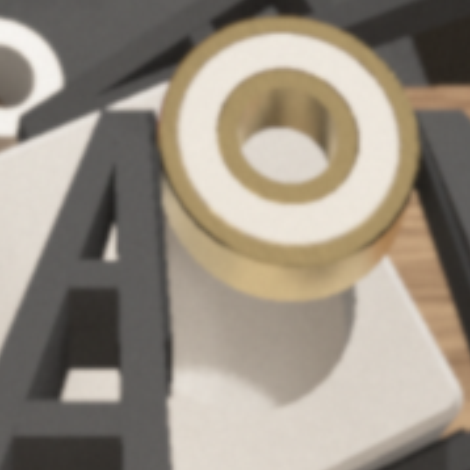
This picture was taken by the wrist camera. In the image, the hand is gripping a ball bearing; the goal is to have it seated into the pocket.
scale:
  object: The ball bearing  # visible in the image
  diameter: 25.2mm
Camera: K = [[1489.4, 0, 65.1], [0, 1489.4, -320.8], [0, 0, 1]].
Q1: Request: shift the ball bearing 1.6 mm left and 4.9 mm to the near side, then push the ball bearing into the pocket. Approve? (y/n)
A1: No. Swing the ball bearing's back end 2° right, pivoting on its leading end. Then make that move, and guide it straight in.

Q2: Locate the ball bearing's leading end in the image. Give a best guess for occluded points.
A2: (282, 173)

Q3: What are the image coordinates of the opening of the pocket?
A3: (239, 286)

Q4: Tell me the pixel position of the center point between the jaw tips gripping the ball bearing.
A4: (280, 133)

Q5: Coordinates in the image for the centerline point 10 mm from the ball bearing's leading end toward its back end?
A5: (287, 134)

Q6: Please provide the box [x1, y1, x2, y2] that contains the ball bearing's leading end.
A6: [159, 58, 407, 301]

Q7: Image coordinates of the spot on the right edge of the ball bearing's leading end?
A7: (405, 208)

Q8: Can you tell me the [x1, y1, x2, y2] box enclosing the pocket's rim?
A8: [123, 172, 355, 412]

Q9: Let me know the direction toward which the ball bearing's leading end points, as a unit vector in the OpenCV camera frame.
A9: [0.06, 0.63, 0.77]

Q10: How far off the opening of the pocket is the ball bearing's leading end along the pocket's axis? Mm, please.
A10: 23.4 mm

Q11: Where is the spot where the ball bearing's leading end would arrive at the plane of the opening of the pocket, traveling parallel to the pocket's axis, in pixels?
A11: (263, 249)

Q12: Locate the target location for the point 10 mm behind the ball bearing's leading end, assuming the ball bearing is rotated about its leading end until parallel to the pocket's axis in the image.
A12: (291, 135)

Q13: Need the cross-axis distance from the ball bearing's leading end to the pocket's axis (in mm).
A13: 5.1 mm

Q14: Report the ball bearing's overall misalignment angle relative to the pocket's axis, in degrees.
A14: 2°
